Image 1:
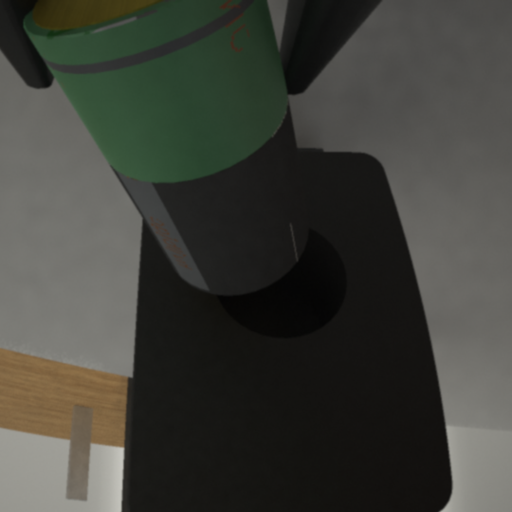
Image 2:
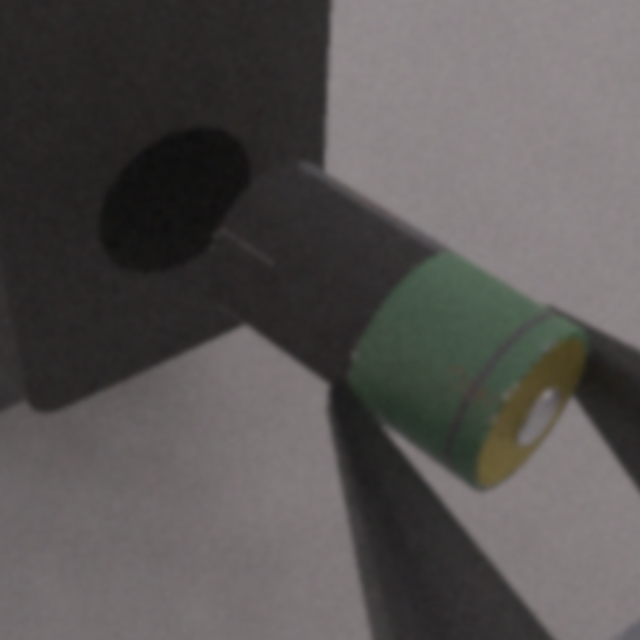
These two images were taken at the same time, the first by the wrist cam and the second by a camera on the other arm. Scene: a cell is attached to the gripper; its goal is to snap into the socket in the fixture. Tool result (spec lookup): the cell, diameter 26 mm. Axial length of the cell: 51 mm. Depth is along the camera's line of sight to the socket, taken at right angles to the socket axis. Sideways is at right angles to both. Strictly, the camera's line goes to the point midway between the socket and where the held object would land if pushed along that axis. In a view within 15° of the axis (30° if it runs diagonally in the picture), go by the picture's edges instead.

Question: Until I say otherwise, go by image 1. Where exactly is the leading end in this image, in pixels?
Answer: (236, 231)
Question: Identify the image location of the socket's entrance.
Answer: (280, 274)
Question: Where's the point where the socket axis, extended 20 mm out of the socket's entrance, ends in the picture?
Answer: (293, 212)
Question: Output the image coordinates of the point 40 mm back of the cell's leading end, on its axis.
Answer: (162, 40)
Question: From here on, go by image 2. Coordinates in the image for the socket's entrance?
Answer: (176, 202)
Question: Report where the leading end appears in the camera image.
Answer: (265, 235)
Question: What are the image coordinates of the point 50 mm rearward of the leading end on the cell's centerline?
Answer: (532, 413)
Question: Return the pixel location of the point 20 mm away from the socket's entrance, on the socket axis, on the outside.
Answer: (246, 277)
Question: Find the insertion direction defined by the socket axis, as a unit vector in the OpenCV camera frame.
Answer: [-0.54, -0.59, 0.60]
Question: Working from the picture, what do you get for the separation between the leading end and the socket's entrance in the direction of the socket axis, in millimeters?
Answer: 11.4 mm
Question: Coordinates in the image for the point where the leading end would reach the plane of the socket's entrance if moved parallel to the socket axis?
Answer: (226, 194)
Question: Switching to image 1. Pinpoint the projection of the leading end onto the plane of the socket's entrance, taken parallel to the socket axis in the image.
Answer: (235, 265)
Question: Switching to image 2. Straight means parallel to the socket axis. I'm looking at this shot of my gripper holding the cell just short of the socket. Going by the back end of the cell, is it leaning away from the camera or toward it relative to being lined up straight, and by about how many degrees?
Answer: Away from the camera, 7°
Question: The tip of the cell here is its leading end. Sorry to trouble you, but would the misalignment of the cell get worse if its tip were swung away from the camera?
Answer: No
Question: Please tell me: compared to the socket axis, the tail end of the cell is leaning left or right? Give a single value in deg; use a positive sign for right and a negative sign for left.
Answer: 11
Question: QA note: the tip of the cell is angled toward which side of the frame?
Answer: Left
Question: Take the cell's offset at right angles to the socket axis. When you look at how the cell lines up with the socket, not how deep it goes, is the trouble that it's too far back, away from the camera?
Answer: Yes
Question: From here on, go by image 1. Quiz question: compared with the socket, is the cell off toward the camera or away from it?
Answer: Away from it
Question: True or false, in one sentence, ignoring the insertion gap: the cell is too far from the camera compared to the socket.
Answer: True, it is too far from the camera.
